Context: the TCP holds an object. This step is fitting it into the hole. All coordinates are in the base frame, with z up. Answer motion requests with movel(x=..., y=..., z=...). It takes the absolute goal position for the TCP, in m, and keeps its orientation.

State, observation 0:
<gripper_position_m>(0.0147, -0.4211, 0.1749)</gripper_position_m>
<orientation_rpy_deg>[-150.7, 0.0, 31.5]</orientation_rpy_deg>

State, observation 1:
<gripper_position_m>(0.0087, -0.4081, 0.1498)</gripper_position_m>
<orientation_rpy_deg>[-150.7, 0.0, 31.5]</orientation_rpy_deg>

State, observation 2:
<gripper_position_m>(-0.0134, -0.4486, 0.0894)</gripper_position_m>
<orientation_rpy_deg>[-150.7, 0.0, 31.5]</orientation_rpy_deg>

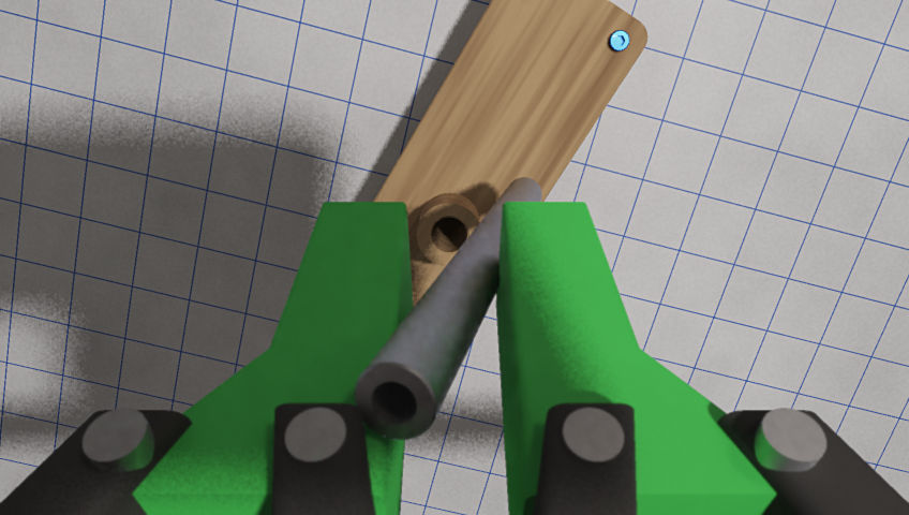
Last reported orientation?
[-150.7, 0.0, 31.5]
